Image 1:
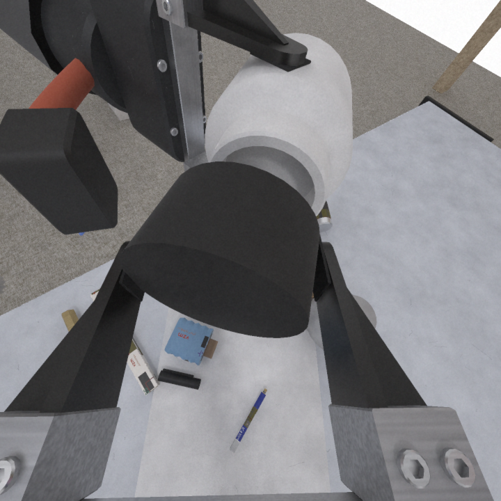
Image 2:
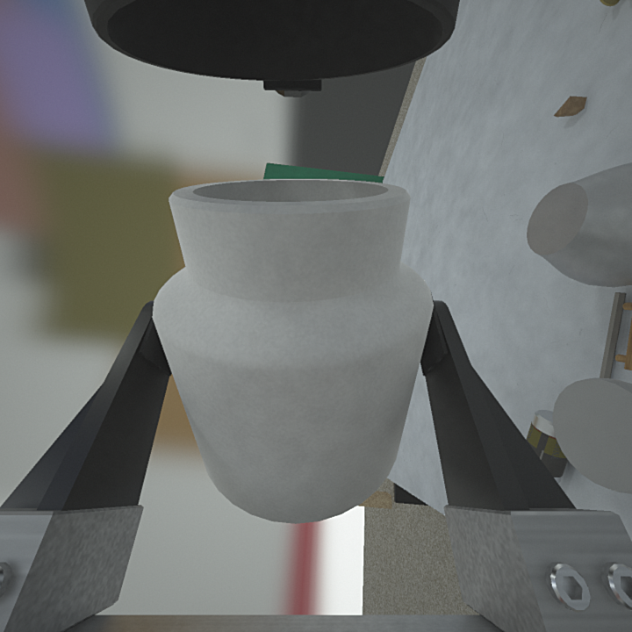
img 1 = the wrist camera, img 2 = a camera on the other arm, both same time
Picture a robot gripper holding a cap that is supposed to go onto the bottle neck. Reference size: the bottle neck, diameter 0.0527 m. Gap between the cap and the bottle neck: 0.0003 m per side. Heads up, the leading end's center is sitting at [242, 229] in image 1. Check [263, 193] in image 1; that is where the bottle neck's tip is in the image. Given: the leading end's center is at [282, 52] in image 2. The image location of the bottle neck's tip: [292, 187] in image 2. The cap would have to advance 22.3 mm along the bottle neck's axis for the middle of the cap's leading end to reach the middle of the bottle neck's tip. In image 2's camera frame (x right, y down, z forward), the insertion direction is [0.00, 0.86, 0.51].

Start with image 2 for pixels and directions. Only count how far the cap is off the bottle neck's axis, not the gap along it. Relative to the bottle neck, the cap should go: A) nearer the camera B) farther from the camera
B

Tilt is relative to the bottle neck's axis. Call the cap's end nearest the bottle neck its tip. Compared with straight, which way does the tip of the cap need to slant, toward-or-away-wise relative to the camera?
Toward the camera

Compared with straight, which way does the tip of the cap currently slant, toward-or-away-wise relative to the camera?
Away from the camera

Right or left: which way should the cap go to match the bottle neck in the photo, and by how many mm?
Right, 0.9 mm

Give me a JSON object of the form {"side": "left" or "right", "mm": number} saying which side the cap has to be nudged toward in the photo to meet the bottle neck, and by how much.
{"side": "right", "mm": 0.9}

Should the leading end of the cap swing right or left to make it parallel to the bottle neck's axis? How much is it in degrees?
Left, 1.2 degrees
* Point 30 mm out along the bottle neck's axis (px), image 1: [245, 249]
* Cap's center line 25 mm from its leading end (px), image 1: [218, 288]
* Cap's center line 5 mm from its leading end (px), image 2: [280, 12]
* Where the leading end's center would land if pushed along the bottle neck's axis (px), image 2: [289, 189]
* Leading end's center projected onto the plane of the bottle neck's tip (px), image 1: [255, 190]

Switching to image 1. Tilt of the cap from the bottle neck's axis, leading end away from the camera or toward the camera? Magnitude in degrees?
Away, 0.8 degrees

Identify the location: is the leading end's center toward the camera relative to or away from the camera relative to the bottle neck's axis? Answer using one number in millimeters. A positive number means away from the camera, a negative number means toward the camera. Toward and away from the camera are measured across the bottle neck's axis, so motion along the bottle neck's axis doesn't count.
-0.2
